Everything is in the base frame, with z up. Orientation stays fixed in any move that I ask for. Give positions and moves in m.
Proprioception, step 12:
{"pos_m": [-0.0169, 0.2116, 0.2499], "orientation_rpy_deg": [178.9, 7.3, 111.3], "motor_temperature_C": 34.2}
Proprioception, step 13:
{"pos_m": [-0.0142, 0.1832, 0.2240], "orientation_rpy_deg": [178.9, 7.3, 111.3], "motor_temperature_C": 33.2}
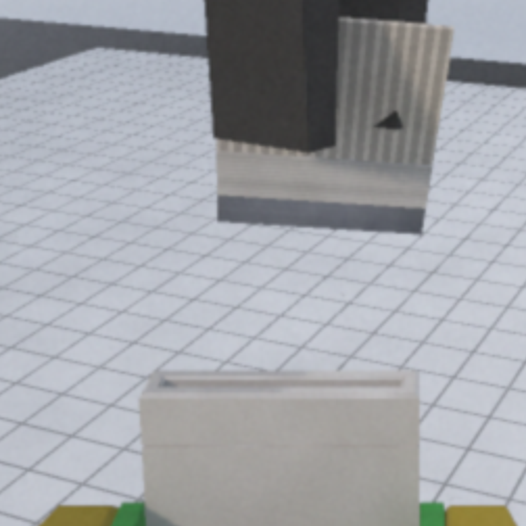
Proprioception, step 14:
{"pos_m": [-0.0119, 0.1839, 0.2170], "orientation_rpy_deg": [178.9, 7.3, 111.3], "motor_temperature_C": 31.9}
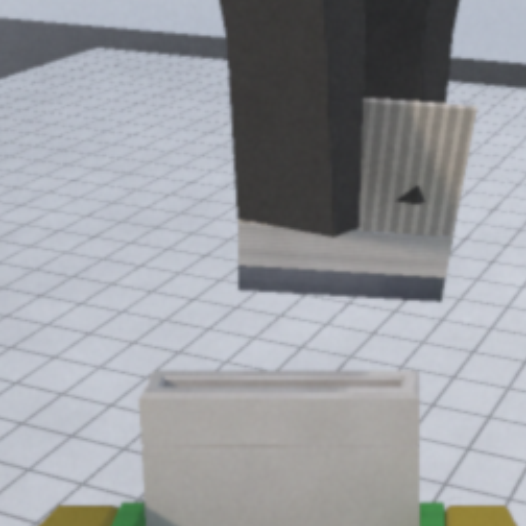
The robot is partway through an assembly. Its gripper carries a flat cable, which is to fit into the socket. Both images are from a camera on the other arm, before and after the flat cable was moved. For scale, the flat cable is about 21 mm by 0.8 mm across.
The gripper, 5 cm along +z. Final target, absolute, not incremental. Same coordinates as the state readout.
[-0.0119, 0.1839, 0.2670]

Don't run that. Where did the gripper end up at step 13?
[-0.0142, 0.1832, 0.2240]
